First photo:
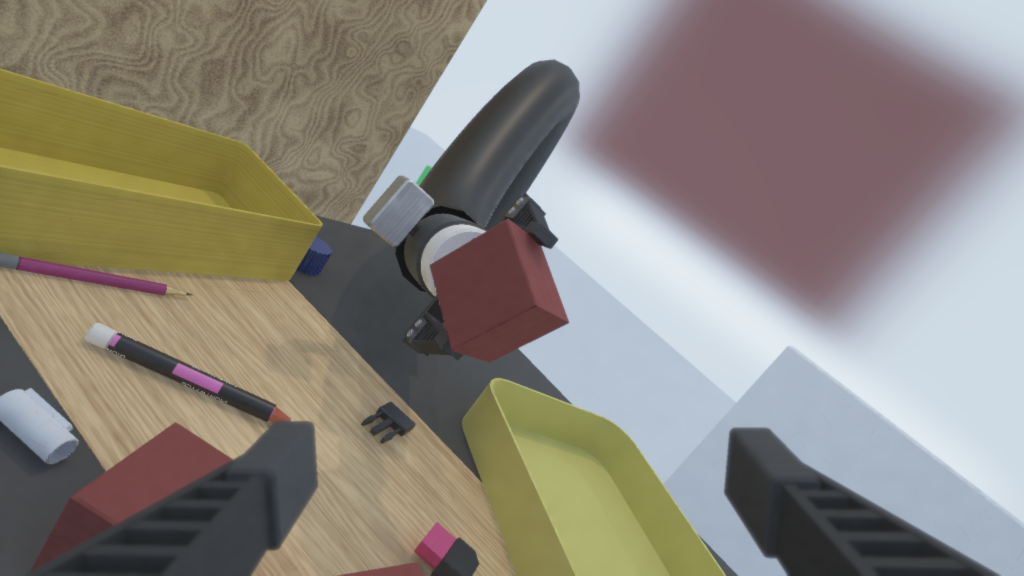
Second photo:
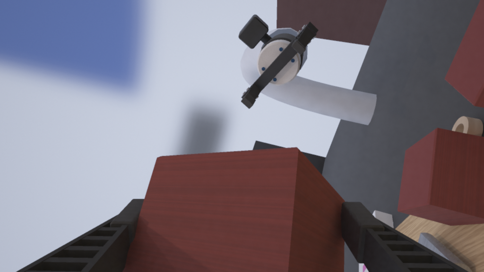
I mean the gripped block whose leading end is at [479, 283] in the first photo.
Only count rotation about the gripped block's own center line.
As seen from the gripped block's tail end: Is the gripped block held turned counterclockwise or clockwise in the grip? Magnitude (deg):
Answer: 30° counterclockwise
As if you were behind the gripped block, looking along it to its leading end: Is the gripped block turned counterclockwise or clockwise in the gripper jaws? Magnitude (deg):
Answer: 30° counterclockwise
